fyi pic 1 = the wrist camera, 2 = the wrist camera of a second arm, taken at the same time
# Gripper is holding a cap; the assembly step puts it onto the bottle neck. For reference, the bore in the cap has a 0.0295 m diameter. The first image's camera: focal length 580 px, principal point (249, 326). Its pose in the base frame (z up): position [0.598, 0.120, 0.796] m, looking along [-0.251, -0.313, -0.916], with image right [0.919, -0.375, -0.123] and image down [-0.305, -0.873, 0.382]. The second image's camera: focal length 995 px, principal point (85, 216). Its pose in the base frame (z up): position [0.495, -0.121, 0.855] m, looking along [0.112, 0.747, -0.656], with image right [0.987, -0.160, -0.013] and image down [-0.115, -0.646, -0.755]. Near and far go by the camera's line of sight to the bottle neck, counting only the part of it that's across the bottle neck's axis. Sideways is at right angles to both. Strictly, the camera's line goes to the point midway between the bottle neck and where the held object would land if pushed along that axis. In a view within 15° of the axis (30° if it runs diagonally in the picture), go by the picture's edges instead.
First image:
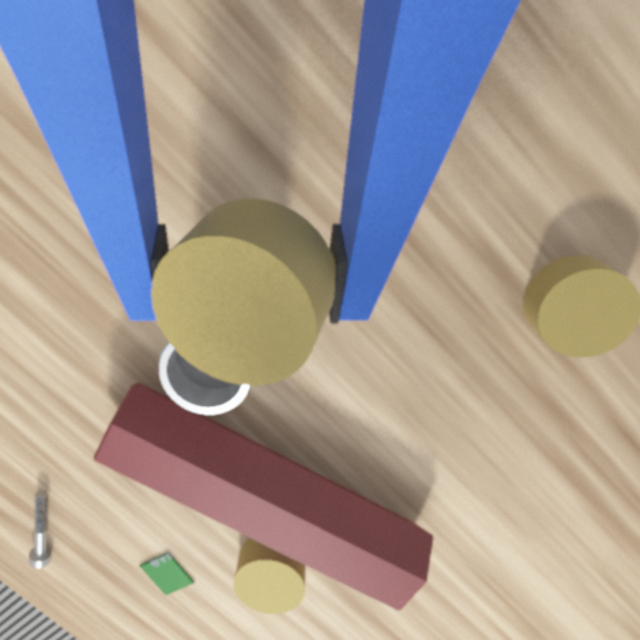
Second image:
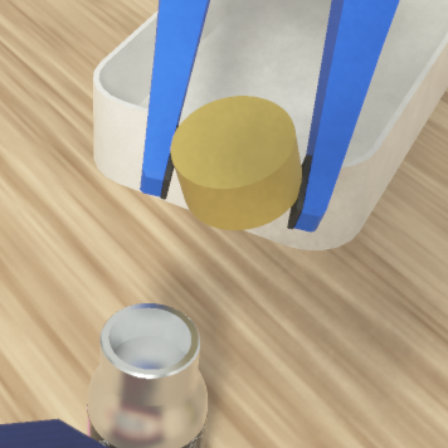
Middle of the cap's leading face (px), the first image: (260, 272)
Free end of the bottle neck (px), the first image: (204, 373)
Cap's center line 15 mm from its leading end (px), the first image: (236, 307)
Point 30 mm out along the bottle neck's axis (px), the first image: (180, 430)
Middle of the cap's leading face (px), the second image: (242, 183)
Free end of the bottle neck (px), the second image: (150, 337)
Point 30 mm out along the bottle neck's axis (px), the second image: (153, 258)
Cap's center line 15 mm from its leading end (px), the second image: (233, 148)
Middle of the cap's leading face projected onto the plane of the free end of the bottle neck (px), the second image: (234, 251)
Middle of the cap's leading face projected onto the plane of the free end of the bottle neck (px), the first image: (271, 241)

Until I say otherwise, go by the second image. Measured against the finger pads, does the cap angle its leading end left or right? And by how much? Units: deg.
Right, 20°

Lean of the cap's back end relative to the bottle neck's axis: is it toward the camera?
Yes

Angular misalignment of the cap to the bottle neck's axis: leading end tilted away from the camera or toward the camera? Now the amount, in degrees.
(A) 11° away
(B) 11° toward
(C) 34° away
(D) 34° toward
A

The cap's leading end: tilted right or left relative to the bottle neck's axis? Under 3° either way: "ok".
Right

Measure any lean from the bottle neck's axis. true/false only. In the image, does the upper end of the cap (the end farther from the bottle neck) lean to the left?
true

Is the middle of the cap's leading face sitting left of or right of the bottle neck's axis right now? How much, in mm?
Right, 22.1 mm

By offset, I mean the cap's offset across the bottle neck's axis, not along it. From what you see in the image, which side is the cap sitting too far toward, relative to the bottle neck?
The right

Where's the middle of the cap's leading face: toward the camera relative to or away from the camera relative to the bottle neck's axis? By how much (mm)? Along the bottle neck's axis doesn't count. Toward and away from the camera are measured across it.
Away, 37.9 mm

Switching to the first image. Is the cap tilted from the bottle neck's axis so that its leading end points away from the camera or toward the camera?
Toward

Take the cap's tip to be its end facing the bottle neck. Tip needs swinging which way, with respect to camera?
Away from the camera.

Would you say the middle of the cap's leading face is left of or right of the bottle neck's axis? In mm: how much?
Right, 3.5 mm
